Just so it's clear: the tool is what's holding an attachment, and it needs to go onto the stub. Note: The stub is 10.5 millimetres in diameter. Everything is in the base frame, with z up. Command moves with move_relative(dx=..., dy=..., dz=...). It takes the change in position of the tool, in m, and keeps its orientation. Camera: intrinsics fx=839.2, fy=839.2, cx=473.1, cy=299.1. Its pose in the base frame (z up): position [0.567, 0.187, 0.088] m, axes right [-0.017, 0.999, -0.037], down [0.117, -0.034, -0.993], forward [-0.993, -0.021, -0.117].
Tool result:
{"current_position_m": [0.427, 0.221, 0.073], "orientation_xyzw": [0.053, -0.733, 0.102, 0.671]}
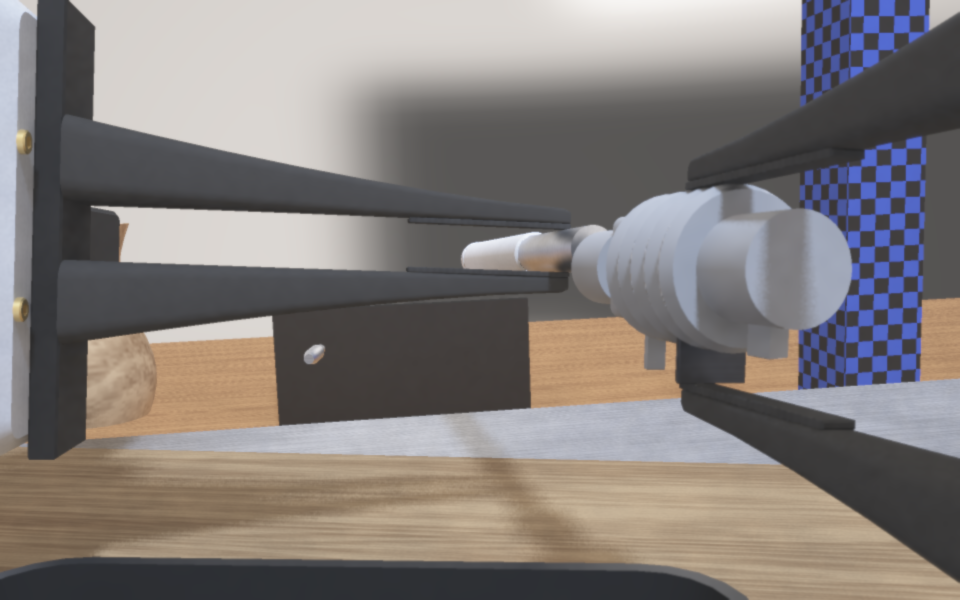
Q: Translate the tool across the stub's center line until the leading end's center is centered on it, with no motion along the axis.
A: move_relative(dx=0.000, dy=0.000, dz=0.004)
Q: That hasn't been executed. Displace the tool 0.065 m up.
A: move_relative(dx=0.000, dy=0.000, dz=0.065)
